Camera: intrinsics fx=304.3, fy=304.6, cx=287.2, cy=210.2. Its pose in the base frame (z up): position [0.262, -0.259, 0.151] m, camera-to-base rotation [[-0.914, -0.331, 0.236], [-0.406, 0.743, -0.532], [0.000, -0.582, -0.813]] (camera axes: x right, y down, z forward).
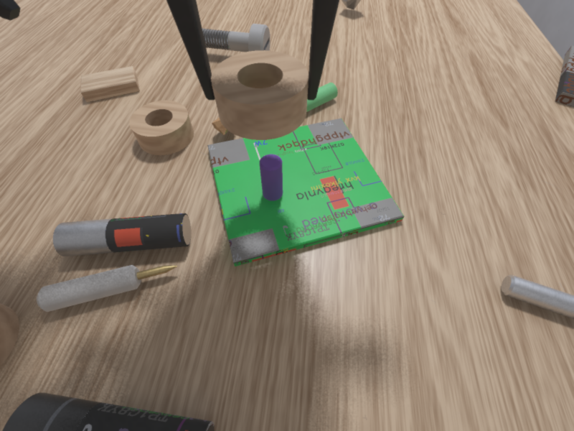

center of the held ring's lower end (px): (262, 111)
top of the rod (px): (270, 160)
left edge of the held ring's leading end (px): (219, 113)
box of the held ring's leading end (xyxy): [219, 86, 306, 140]
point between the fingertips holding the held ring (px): (261, 97)
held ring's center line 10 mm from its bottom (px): (261, 91)
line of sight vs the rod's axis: 45°
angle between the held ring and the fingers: 0°
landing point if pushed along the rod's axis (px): (266, 160)
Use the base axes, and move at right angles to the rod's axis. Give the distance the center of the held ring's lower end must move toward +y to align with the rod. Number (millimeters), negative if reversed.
-0.7
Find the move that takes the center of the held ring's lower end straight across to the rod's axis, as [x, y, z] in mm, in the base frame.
[-1.9, -0.7, 0.0]
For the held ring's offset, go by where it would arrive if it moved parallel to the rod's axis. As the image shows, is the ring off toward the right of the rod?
No
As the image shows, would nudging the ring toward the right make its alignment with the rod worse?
No
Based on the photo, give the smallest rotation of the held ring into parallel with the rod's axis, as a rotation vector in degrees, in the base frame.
[0, 0, 0]
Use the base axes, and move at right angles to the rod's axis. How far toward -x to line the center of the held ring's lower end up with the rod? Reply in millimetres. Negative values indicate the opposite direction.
1.9
